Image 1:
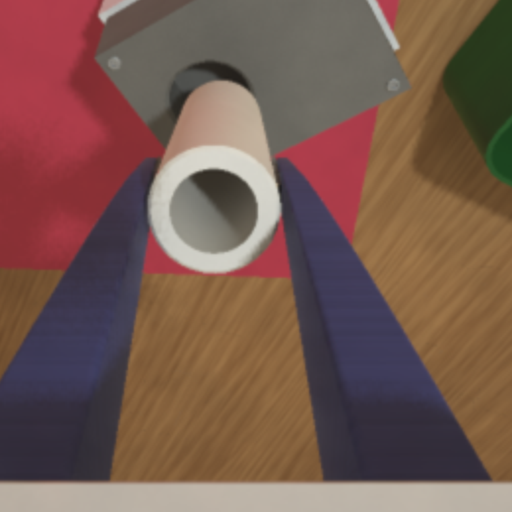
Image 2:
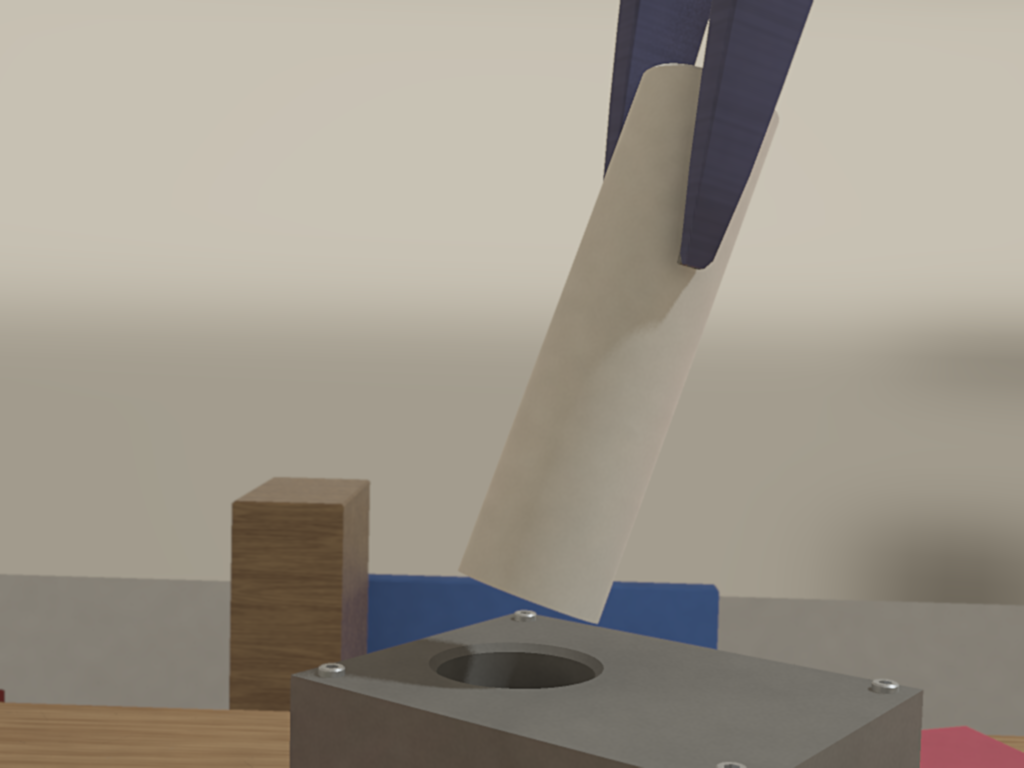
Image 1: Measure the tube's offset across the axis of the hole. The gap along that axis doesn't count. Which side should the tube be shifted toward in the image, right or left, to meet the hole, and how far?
Left, 4 mm

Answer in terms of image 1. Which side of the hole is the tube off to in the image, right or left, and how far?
Right, 4 mm

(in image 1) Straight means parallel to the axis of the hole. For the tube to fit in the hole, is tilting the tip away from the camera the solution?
No

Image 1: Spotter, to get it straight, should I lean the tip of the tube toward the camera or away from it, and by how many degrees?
Toward the camera, 21.1°

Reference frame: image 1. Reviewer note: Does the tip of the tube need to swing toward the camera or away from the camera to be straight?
The tip needs to swing 21.1° toward the camera.
